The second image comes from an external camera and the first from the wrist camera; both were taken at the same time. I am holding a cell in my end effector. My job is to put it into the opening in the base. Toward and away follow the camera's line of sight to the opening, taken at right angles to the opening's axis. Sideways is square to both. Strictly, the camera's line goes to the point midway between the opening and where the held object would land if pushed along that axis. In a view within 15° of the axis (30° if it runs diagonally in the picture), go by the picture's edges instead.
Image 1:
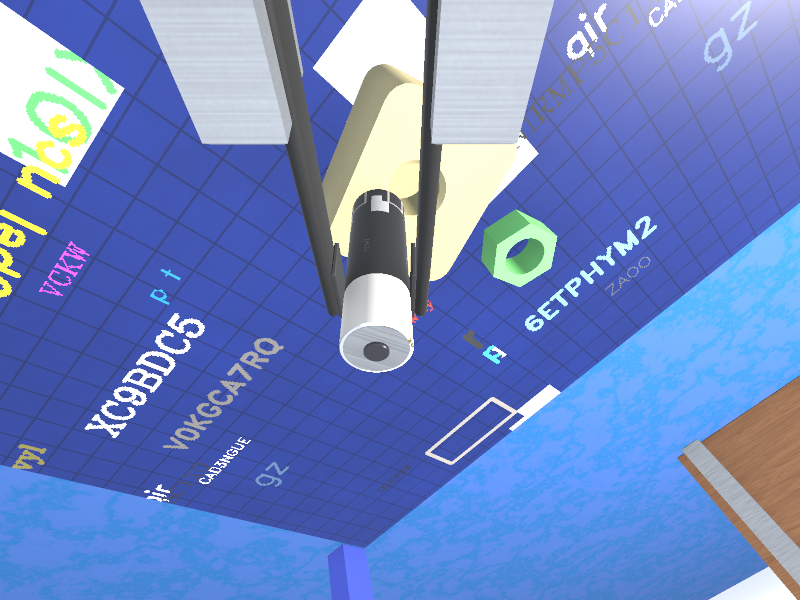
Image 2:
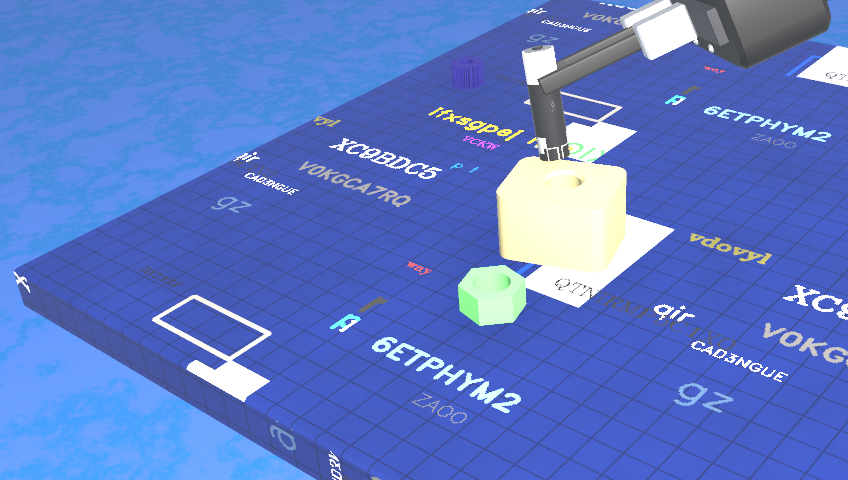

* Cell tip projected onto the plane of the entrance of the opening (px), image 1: [374, 203]
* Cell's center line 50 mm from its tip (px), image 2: [541, 74]
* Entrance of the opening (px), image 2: [563, 179]
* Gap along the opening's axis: 7.6 mm
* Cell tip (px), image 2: [554, 156]
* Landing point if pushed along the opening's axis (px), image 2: [555, 168]
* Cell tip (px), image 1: [378, 212]

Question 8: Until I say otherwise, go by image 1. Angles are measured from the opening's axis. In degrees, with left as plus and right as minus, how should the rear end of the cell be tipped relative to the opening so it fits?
-13°

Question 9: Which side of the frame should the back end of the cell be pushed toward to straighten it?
Right
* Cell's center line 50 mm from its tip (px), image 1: [377, 308]
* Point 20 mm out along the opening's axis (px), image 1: [429, 214]
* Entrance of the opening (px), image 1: [414, 192]

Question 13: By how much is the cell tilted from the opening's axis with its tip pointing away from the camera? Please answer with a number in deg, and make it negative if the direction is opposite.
0
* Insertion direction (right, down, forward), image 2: [0.08, 0.86, 0.51]
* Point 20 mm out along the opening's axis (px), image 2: [563, 148]
